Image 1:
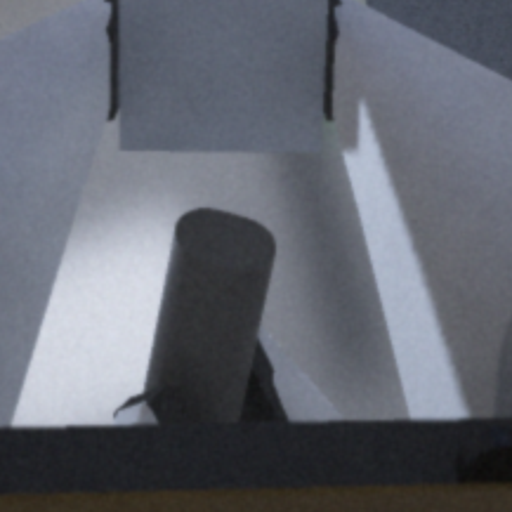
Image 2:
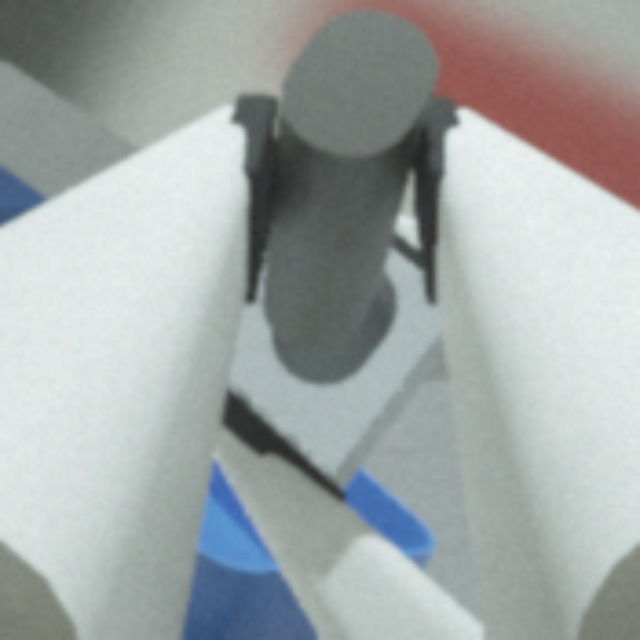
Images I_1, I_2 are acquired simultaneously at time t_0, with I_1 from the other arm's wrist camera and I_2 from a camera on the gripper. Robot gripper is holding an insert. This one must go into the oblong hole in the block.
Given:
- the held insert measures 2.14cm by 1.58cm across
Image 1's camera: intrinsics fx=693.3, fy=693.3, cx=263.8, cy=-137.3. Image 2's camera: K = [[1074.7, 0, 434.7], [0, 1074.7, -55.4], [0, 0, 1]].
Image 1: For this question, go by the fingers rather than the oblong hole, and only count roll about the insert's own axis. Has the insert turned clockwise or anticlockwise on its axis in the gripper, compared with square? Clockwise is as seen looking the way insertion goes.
Clockwise
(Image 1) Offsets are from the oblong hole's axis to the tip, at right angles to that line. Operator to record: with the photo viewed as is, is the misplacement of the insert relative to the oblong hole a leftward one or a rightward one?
Rightward
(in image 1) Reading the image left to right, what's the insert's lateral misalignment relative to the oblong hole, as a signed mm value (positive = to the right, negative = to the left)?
+3 mm
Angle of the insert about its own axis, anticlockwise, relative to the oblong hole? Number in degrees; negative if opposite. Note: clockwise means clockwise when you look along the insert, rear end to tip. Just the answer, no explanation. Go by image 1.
11
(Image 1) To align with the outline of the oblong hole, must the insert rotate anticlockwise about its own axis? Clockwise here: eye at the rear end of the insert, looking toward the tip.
No
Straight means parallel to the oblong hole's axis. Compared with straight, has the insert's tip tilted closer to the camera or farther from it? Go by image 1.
Closer to the camera.
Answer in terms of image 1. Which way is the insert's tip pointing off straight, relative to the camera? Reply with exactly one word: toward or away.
toward
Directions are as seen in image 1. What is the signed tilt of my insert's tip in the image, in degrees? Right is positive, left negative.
9°
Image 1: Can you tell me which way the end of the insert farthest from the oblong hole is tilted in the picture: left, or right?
Left
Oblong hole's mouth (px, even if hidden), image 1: (213, 106)
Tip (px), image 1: (225, 237)
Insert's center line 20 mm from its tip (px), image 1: (208, 321)
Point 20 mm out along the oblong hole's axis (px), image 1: (210, 199)
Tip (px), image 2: (323, 285)
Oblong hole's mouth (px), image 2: (334, 316)
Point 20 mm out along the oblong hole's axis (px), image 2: (336, 284)
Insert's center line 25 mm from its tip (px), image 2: (337, 207)
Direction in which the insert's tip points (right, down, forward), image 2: [-0.16, 0.66, 0.73]
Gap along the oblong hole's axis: 28 mm
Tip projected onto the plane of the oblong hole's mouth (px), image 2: (323, 331)
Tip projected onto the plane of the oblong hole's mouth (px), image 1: (229, 107)
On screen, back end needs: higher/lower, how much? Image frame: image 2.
Lower, 9°
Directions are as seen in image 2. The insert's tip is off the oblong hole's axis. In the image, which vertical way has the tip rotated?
Down
